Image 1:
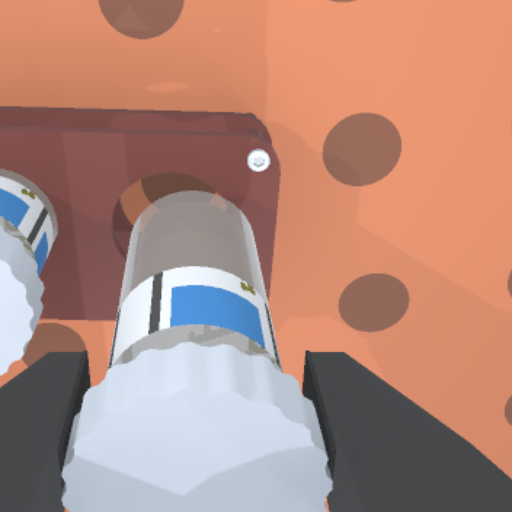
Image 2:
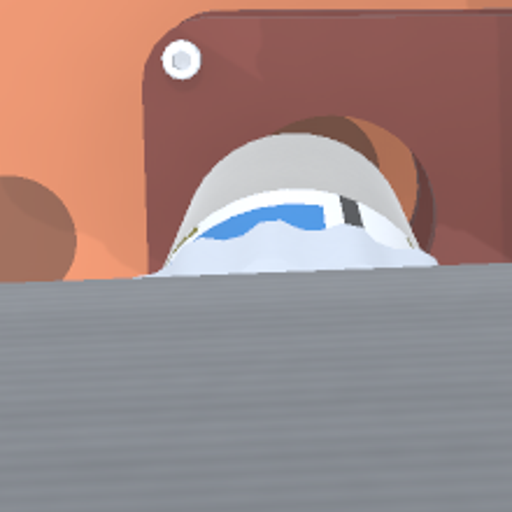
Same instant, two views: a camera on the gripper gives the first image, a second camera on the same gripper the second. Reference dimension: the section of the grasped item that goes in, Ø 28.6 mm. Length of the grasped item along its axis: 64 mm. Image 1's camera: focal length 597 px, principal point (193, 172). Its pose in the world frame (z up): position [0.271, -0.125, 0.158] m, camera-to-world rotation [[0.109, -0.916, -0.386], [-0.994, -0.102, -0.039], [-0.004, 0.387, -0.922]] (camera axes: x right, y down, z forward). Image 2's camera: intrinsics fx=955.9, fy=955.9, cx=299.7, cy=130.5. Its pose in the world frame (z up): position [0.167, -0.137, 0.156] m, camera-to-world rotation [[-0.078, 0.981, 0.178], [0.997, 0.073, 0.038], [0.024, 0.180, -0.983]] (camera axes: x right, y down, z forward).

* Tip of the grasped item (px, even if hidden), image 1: (192, 244)
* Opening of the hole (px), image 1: (171, 227)
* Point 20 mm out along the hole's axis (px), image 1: (167, 272)
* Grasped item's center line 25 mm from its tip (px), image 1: (193, 310)
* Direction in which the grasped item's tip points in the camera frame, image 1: [-0.01, -0.40, 0.92]
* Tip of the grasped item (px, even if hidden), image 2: (294, 240)
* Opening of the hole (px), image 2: (330, 220)
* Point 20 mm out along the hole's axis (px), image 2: (340, 266)
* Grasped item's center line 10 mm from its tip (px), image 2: (295, 263)
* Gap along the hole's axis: 8.4 mm
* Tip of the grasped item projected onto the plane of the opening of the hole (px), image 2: (293, 222)
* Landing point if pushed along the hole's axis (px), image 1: (192, 227)
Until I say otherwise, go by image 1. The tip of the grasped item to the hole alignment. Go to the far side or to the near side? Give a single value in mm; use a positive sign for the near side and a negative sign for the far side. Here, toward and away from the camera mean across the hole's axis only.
-0.4
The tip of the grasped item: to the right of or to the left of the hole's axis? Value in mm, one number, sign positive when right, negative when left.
+5.1
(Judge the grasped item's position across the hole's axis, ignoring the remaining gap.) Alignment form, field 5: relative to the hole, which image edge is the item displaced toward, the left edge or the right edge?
Right edge
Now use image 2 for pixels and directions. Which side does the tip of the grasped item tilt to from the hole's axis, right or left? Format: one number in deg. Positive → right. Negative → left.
+1
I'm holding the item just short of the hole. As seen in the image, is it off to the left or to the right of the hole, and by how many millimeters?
To the left, 5.1 mm
